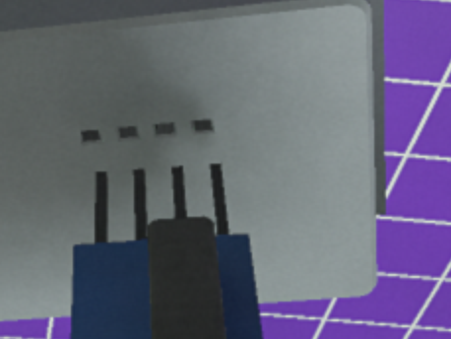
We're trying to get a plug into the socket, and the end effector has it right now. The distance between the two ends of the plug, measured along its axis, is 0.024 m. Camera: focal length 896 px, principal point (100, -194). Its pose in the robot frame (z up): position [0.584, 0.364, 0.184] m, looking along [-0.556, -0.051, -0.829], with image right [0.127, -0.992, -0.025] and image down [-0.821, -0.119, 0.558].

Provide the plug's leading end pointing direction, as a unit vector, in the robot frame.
[-0.01, 0.02, -1.00]
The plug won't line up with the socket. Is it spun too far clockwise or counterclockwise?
It's spun 3° too far clockwise.
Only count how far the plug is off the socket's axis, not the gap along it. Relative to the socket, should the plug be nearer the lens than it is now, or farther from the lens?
Nearer
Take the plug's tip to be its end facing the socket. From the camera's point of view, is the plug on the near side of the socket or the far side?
The far side.
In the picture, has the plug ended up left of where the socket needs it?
No
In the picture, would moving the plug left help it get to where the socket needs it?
Yes
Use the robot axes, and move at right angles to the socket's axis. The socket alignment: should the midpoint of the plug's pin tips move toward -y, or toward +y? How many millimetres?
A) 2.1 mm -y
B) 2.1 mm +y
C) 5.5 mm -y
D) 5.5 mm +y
B
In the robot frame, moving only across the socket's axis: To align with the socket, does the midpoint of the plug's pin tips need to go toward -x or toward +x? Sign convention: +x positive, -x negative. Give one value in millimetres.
3.3
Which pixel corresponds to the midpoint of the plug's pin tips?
(158, 170)
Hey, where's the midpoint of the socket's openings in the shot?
(146, 132)
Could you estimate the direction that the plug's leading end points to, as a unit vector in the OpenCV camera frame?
[0.01, -0.56, 0.83]
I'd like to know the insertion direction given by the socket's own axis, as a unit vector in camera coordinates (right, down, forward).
[0.02, -0.56, 0.83]
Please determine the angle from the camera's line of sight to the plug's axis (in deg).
56
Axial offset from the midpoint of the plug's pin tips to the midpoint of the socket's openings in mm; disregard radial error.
3.4 mm
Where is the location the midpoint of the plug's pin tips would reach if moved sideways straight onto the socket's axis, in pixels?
(146, 154)
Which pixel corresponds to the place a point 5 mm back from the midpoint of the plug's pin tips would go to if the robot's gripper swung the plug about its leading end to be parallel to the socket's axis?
(159, 205)
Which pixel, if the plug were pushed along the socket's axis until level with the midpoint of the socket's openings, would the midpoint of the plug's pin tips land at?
(157, 148)
